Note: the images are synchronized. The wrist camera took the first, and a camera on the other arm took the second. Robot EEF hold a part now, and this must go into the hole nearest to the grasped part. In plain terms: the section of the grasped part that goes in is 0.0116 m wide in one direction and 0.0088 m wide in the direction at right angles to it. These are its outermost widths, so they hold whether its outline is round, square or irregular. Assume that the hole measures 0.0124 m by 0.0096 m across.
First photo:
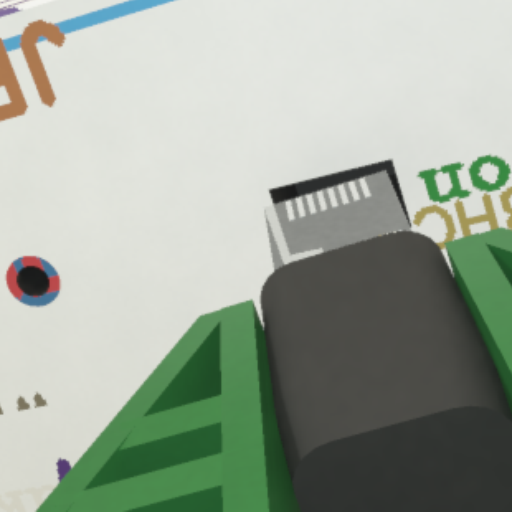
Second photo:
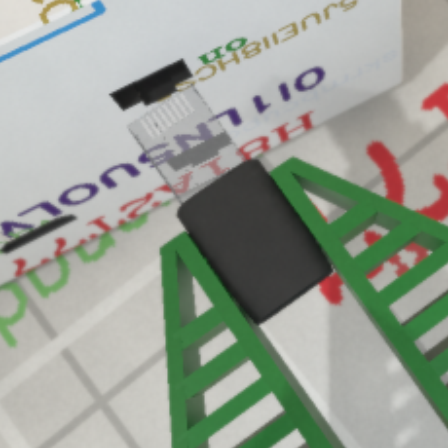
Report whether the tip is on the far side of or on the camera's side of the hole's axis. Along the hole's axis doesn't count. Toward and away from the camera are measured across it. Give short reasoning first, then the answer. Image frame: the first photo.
The first photo: tip at (333,217), hole at (339,208)
The second photo: tip at (163,109), hole at (152,85)
Let g be the gap along the axis, d the offset away from the first photo's camera, and s the offset to the right in the first photo
s ≈ -0.5 mm
In the first photo it looks 0.9 mm out along the axis: 0.4 g + 0.92 d + 0.01 s = 0.9
In the second photo it looks 4.0 mm out along the axis: 0.89 g + 0.43 d + 0.12 s = 4.0
Solving: g = 5.2 mm, d = -1.3 mm
Final answer: Camera's side
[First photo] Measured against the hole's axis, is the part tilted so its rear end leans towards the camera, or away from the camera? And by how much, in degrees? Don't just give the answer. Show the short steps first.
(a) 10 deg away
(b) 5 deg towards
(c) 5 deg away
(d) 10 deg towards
Tip at (333,217)
30 mm back along its center line: (398,439)
If it were straight, that would be at (320,403)
The difference has a component of 31.4 px away from the camera
At about 13.07 px/mm, that's 31.4 / 13.07 = 2.4 mm
Its rear end leans asin(2.4 / 30) = 5° that way, so its tip points towards the camera
Final answer: c
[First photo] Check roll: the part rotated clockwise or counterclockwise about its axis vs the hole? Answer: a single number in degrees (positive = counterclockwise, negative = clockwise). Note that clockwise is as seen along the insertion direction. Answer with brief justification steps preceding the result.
Across its tip, its midline runs from (274,235) to (394,199)
Matched to the hole, that would run from (274,235) to (394,199)
So it's rolled about 0°
Final answer: 0
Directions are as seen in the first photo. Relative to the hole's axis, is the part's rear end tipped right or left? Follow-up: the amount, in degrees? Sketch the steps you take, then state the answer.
Tip at (333,217)
30 mm back along its center line: (398,439)
If it were straight, that would be at (320,403)
The difference has a component of 81.1 px right
At about 15.61 px/mm, that's 81.1 / 15.61 = 5.2 mm
Its rear end leans asin(5.2 / 30) = 10° that way, so its tip points left
Final answer: Right, 10 deg
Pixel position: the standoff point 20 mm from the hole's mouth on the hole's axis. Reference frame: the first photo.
(333,307)
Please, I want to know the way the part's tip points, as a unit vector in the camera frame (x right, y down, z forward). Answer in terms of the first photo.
[0.01, -0.39, 0.92]
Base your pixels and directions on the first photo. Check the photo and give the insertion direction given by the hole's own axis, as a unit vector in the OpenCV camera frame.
[0.18, -0.31, 0.93]
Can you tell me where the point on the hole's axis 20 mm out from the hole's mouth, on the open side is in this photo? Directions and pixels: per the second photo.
(206,193)
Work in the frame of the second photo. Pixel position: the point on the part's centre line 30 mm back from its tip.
(275,268)
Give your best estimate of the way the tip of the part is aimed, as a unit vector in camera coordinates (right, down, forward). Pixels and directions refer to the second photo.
[-0.59, -0.80, 0.10]
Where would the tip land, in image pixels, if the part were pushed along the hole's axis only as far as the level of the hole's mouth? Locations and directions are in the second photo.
(149,82)
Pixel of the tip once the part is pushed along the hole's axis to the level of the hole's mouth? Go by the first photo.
(335,196)
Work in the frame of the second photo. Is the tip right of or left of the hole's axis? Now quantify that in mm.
Left, 0.2 mm
